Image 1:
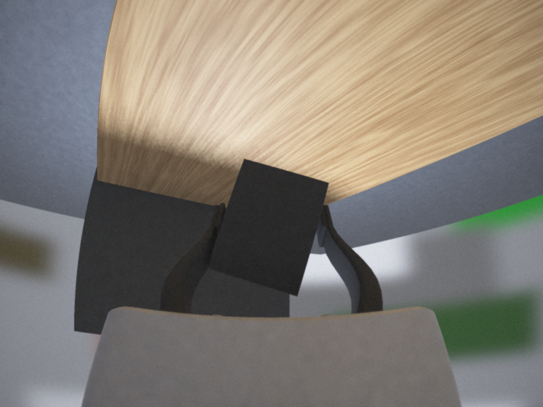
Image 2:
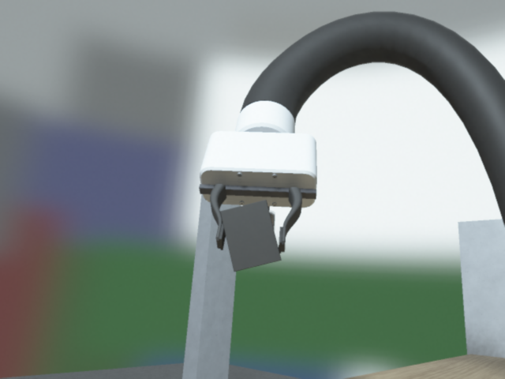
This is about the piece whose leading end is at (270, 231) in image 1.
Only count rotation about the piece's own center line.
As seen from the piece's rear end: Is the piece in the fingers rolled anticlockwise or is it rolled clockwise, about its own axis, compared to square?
clockwise
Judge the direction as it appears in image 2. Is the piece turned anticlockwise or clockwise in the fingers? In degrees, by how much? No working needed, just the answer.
17° anticlockwise
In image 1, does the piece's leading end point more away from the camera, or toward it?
away
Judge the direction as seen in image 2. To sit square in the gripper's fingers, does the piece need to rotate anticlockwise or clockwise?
clockwise
